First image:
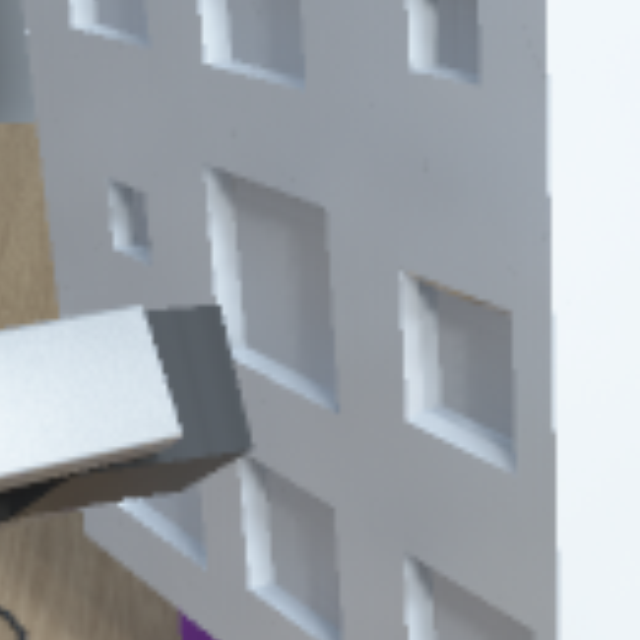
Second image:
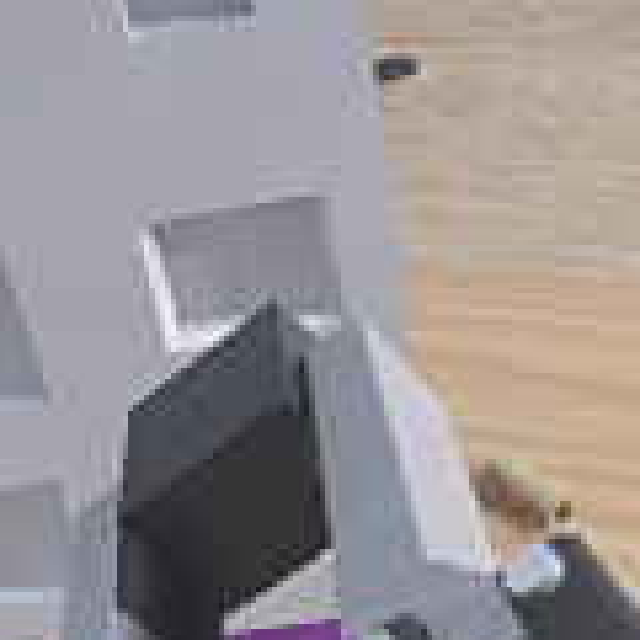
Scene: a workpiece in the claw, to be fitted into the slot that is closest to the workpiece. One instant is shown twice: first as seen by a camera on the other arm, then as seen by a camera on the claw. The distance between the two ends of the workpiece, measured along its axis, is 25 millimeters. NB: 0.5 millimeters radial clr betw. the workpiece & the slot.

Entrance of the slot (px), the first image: [456, 369]
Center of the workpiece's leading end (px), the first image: [200, 400]
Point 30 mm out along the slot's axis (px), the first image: [277, 411]
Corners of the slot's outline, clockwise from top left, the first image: [406, 283], [504, 322], [508, 459], [413, 412]
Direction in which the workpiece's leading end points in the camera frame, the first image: [0.81, -0.13, 0.57]
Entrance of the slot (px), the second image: [244, 275]
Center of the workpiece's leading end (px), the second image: [250, 404]
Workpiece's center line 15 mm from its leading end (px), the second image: [252, 467]
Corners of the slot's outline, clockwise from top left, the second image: [150, 234], [315, 205], [333, 315], [178, 340]
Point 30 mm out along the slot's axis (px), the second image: [251, 380]
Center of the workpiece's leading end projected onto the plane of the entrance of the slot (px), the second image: [240, 252]
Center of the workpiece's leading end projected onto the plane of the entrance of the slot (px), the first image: [455, 342]
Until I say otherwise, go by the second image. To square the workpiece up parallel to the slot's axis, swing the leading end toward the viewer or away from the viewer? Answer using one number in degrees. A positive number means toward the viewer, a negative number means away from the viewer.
5
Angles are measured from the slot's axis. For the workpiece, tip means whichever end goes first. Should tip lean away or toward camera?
toward
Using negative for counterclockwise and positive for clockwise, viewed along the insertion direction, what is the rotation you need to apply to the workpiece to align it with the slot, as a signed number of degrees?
+30°
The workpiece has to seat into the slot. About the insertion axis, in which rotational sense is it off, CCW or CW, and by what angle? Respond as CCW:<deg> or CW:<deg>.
CCW:30
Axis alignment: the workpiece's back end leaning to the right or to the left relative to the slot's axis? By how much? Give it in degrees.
1° left
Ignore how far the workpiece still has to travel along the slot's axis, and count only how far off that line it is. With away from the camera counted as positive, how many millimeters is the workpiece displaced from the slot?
-4.3 mm
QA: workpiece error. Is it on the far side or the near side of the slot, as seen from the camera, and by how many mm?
Near side, 4.3 mm
